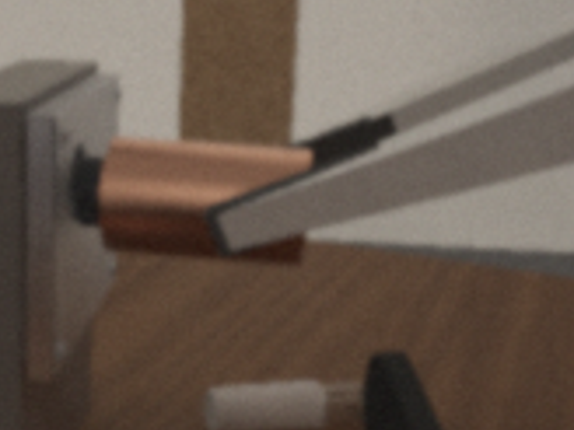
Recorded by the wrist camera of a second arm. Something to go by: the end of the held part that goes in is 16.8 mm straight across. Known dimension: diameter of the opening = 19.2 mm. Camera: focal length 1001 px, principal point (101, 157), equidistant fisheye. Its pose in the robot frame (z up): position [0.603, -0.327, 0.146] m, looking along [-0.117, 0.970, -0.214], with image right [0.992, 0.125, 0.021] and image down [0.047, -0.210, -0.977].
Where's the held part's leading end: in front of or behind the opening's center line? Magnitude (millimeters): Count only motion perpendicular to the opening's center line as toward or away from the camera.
Hard to tell from this view: somewhere between 14.0 mm in front and 3.0 mm behind. A closer look or another angle would help.
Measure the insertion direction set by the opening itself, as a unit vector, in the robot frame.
[-1.00, 0.08, 0.00]
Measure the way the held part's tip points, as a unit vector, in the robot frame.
[-0.99, 0.12, 0.00]
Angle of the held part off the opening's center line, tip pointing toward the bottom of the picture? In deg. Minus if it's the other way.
0
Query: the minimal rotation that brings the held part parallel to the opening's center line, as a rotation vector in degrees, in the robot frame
[0, 0, 2]
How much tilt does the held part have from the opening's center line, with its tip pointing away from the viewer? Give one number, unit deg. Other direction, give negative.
2
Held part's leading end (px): (83, 191)
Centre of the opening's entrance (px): (78, 181)
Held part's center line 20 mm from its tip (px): (166, 197)
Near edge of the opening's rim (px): (69, 181)
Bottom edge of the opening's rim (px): (75, 221)
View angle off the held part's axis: 76°
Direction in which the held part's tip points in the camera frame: [-0.97, -0.07, 0.23]
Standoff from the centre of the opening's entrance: 2.4 mm
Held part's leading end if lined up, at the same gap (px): (87, 182)
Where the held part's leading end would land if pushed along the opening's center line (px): (73, 190)
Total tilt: 2°
